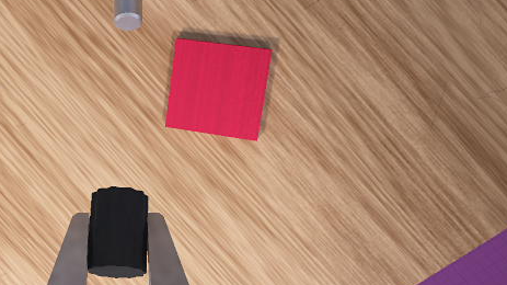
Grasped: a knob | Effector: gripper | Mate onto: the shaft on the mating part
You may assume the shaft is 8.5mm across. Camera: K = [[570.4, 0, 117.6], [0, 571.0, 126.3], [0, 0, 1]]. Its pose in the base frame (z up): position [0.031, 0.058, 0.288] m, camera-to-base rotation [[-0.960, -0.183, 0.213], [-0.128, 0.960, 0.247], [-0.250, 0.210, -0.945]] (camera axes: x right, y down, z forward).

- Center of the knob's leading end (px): (119, 196)
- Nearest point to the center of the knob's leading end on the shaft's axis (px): (129, 196)
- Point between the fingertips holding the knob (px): (118, 217)
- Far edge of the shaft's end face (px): (128, 30)
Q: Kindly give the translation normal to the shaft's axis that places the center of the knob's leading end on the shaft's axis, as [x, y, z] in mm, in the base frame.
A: [-2.3, -0.3, -0.6]
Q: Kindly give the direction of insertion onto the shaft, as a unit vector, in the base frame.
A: [0.26, -0.75, -0.61]
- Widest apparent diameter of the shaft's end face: 24 px
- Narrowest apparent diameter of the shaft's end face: 15 px
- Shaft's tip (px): (128, 23)
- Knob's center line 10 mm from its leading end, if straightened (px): (120, 235)
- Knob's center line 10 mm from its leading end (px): (118, 235)
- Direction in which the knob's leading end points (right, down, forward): [0.05, -0.90, 0.44]
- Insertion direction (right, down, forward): [0.00, -0.90, 0.44]
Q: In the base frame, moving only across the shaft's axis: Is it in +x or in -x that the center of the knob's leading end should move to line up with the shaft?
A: -x
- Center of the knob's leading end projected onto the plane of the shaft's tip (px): (119, 23)
